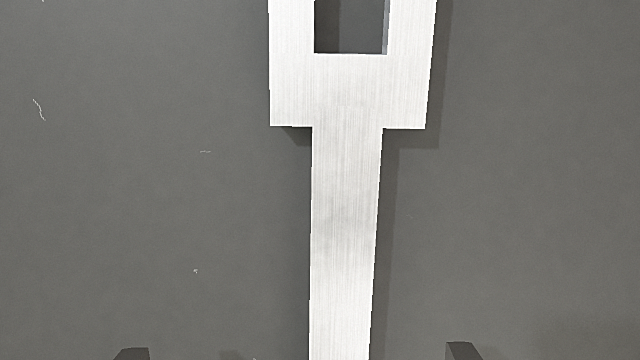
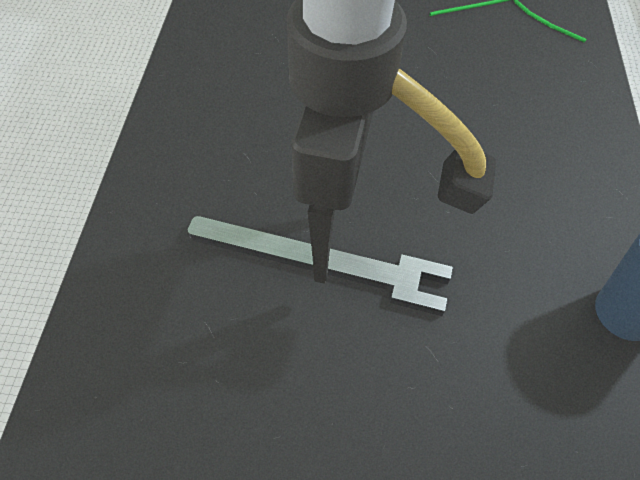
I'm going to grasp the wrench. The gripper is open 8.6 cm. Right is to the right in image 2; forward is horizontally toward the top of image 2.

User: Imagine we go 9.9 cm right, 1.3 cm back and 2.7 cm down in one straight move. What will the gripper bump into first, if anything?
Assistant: The wrench
